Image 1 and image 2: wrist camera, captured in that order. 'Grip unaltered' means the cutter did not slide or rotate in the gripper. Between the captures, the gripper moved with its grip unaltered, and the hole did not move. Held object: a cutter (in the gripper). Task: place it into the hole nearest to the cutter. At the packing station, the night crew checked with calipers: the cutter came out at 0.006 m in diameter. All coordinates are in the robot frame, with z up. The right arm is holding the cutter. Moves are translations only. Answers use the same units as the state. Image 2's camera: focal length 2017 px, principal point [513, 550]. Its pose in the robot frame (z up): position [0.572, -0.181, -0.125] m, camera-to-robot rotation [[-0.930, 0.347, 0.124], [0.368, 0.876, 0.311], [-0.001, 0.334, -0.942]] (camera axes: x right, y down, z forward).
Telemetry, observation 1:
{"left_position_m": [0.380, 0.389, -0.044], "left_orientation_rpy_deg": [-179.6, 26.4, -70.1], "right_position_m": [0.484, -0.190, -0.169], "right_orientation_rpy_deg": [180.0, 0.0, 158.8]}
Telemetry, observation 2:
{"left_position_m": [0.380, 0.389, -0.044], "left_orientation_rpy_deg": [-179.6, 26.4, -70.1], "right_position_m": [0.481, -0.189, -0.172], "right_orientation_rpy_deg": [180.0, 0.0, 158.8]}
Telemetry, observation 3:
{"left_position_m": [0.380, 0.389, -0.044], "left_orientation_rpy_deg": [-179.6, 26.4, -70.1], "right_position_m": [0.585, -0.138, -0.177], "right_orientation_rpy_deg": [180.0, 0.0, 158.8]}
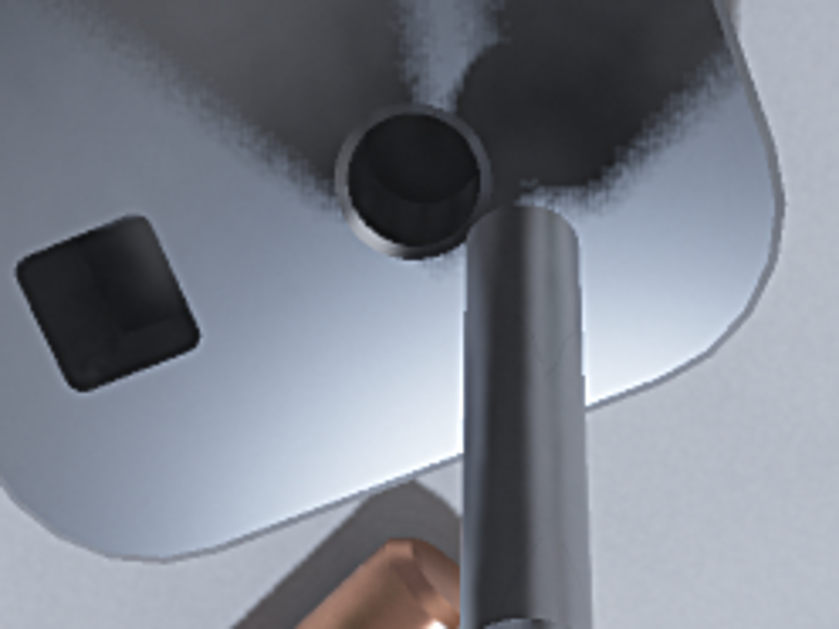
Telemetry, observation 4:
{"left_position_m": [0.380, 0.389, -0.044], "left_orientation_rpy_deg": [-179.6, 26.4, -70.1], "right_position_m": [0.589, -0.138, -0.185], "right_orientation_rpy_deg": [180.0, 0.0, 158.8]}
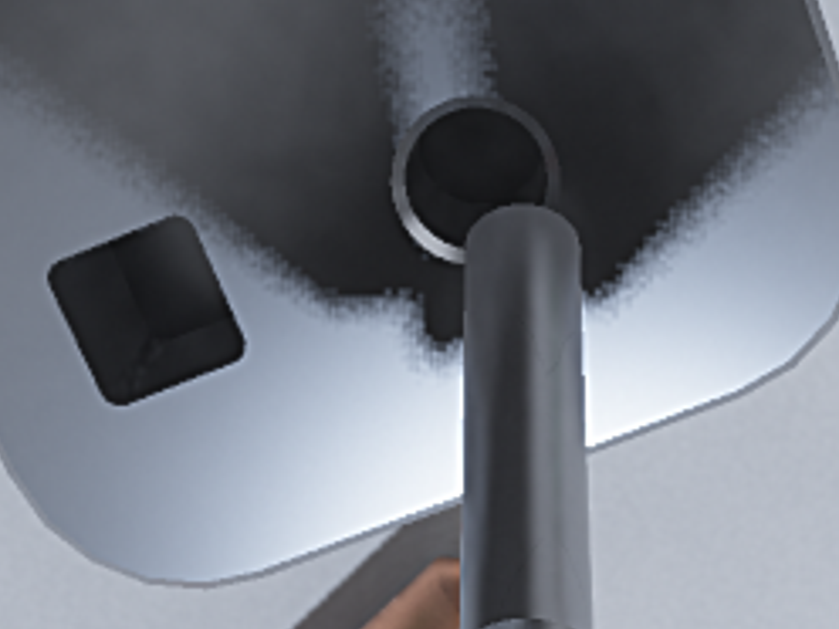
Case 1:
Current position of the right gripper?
[0.589, -0.138, -0.185]
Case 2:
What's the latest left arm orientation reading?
[-179.6, 26.4, -70.1]
